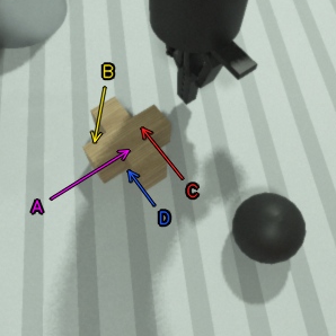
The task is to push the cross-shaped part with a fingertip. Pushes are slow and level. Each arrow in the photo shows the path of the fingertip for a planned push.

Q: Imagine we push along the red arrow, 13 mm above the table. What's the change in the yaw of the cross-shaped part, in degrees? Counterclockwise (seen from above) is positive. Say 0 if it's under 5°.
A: 26
